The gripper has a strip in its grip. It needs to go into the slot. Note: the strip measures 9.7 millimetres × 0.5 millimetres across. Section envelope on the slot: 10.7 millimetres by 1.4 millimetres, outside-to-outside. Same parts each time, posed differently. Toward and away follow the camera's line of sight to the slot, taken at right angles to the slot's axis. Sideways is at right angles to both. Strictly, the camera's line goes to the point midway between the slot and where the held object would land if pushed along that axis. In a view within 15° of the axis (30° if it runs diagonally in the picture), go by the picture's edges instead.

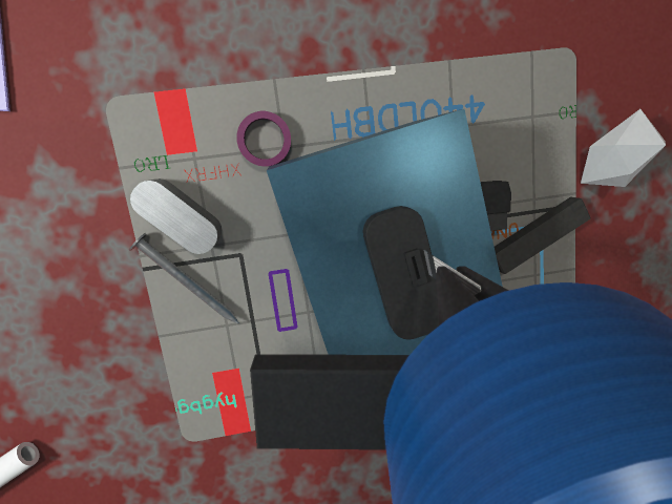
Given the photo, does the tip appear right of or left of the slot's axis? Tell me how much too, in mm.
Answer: 3 mm left
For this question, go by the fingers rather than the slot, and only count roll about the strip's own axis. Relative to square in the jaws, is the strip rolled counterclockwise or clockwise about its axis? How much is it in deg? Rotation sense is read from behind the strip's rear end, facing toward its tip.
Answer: 14.4° counterclockwise
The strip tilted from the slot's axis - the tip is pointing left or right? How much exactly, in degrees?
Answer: 0.3° right
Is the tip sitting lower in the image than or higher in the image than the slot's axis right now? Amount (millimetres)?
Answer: 8 mm higher
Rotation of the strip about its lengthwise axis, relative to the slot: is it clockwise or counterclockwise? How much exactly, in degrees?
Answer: 2.4° clockwise
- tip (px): x=426, y=262
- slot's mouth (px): x=416, y=268
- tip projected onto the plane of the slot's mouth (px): x=410, y=250
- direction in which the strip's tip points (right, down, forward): [-0.12, -0.21, 0.97]
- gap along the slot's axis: 22 mm

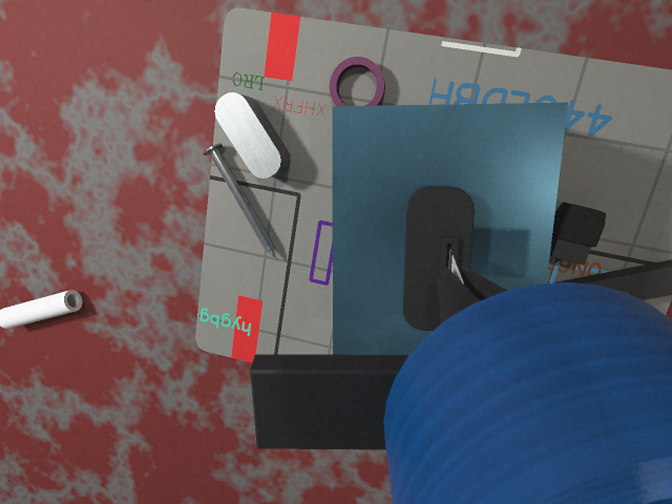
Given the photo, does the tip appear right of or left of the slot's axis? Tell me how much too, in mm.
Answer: 0 mm
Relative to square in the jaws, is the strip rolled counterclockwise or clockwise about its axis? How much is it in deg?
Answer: 0.1° clockwise
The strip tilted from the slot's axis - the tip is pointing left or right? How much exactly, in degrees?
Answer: 0.1° left
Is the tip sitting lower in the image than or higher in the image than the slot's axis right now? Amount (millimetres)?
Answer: 0 mm
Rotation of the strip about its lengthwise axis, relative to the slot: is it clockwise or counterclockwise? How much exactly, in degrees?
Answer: 0.0°
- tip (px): x=449, y=261
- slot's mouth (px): x=448, y=257
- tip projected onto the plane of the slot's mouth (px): x=448, y=257
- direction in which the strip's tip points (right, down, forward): [0.17, -0.23, 0.96]
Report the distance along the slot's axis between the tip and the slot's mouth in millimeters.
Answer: Unclear from nearly end-on: roughly 0 to 15 mm. A look from the side would help.

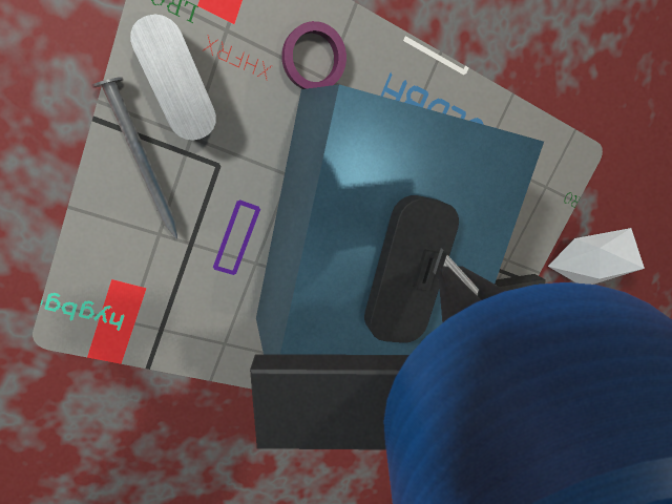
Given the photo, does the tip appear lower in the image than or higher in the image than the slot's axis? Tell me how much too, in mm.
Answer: 6 mm higher
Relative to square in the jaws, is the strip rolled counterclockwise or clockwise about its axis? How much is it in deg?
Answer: 14.4° clockwise
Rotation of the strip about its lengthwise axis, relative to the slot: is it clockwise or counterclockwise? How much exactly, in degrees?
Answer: 1.3° clockwise
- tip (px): x=437, y=260
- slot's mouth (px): x=428, y=271
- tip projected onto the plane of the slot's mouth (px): x=434, y=258
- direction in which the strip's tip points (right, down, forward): [0.02, -0.25, 0.97]
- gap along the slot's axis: 3 mm

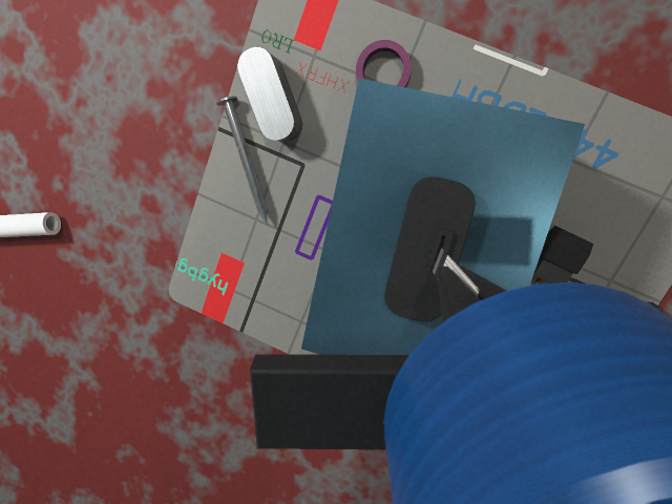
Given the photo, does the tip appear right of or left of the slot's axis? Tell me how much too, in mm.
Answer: 2 mm left
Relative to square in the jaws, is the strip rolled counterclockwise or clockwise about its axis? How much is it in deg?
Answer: 17.6° clockwise
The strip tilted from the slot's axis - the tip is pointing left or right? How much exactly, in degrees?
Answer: 9.1° left
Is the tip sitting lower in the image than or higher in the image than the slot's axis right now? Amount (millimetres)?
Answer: 2 mm lower
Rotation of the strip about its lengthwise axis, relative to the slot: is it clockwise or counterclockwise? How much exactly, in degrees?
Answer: 5.4° clockwise
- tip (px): x=437, y=260
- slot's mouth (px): x=440, y=248
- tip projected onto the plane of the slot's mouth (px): x=436, y=254
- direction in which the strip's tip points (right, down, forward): [0.02, -0.25, 0.97]
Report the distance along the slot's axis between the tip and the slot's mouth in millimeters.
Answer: Unclear from nearly end-on: roughly 0 to 18 mm. A look from the side would help.

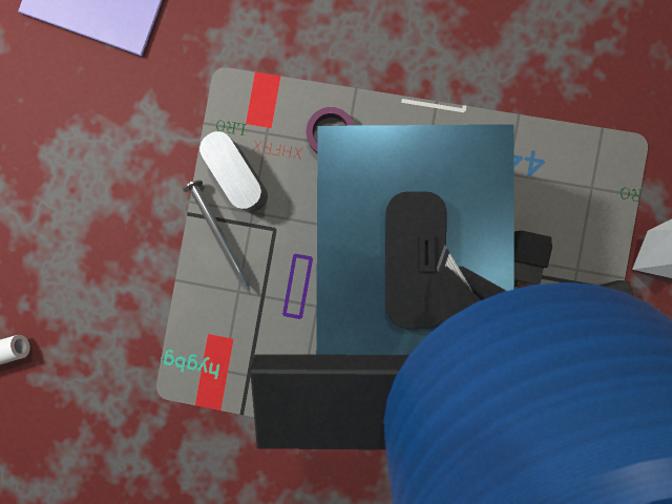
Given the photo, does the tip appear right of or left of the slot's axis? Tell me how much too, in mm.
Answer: 2 mm right
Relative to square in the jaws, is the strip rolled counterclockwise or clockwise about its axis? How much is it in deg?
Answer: 13.9° clockwise
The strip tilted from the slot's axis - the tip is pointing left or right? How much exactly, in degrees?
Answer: 1.1° right
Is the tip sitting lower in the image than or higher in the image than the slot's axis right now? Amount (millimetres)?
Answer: 2 mm lower
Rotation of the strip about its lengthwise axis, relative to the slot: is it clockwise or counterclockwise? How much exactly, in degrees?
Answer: 14.5° clockwise
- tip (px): x=441, y=256
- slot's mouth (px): x=426, y=253
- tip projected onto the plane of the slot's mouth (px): x=431, y=256
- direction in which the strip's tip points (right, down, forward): [0.06, -0.31, 0.95]
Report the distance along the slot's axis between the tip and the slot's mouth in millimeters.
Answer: Unclear from nearly end-on: roughly 11 to 31 mm. A look from the side would help.

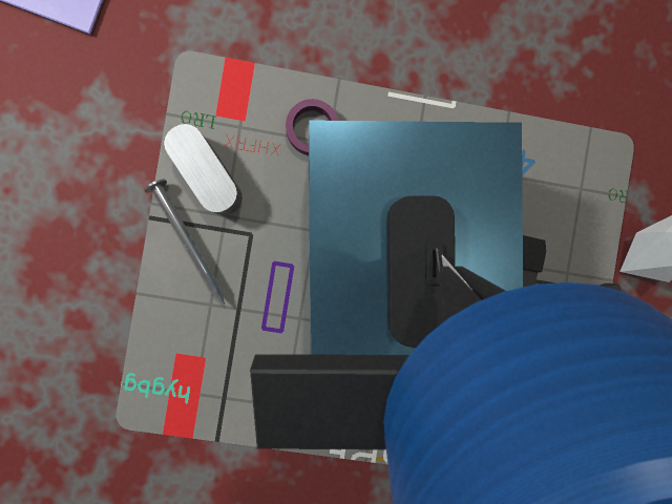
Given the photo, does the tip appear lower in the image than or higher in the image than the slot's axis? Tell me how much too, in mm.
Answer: 2 mm higher
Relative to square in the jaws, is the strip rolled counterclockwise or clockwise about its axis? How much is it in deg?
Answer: 11.1° counterclockwise
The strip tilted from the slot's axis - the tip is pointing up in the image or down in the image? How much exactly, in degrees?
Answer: 14.6° up
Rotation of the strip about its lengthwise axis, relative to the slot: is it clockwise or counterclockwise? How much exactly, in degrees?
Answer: 11.1° counterclockwise
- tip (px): x=437, y=260
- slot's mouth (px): x=435, y=263
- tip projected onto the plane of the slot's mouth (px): x=435, y=260
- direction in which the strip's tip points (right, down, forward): [0.02, -0.25, 0.97]
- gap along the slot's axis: 4 mm
